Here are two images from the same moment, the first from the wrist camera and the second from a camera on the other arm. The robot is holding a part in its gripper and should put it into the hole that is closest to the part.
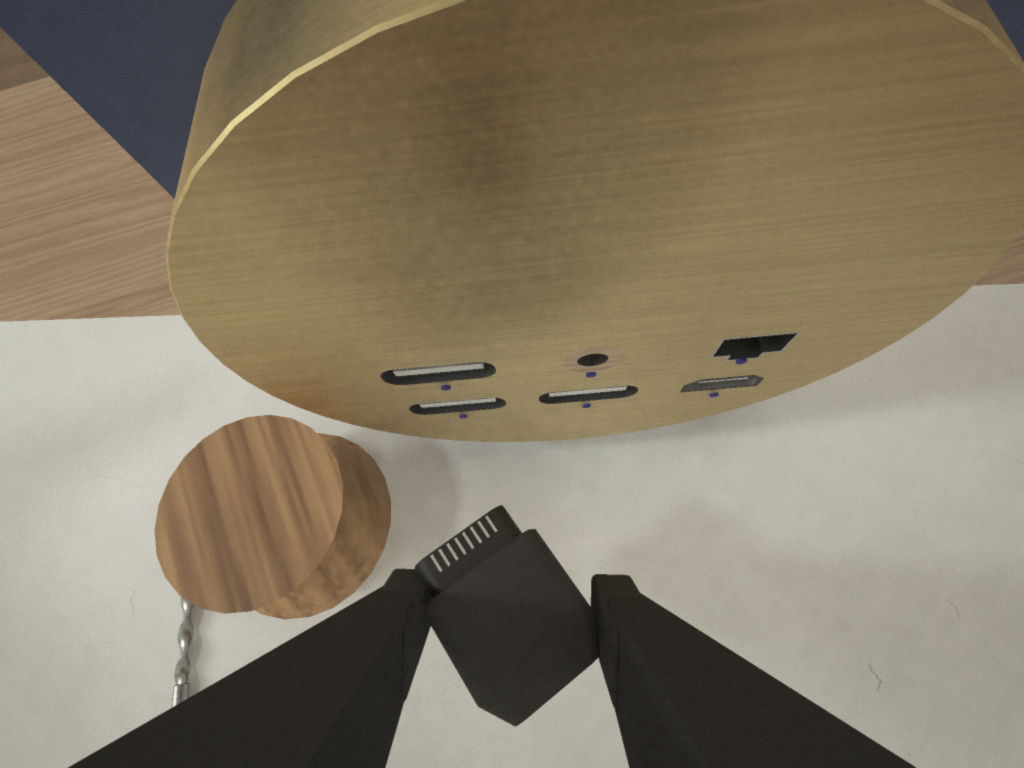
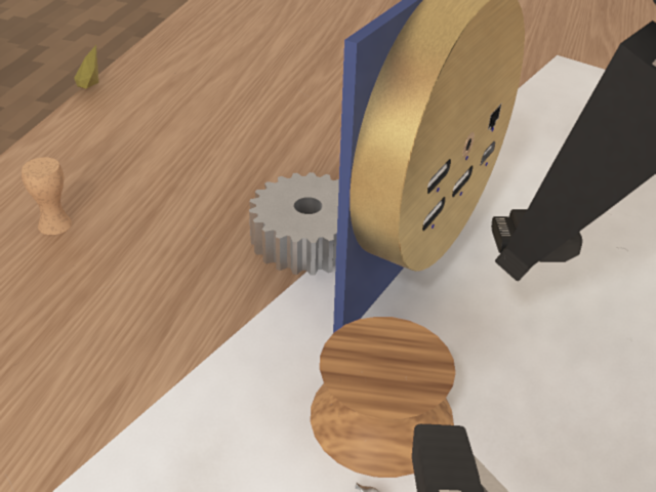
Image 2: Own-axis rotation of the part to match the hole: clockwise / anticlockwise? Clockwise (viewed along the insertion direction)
Anticlockwise
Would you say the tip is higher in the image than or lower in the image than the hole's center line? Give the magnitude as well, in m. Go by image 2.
Higher, 0.001 m
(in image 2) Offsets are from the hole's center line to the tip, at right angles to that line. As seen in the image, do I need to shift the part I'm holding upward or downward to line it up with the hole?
downward
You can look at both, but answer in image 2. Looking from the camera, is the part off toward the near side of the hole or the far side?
Near side
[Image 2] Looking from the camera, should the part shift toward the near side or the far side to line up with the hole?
Far side
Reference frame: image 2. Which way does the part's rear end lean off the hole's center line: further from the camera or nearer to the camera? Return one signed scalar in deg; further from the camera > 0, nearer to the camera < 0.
26
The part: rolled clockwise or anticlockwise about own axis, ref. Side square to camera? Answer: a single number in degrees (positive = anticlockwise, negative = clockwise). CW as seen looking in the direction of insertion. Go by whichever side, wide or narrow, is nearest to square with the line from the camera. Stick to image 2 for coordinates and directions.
33
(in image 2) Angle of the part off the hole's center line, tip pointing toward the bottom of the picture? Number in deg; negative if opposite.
19
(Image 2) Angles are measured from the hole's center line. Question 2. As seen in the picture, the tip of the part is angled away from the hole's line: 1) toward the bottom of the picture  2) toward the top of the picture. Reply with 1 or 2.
1
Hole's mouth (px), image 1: (457, 406)
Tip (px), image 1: (459, 535)
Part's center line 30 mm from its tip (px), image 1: (551, 678)
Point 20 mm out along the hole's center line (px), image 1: (459, 498)
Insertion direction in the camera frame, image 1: [-0.06, -0.93, 0.37]
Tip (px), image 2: (496, 234)
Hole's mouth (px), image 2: (434, 213)
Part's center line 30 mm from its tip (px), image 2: (570, 235)
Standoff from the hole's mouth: 0.027 m
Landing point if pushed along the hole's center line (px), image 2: (434, 211)
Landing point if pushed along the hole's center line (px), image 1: (456, 404)
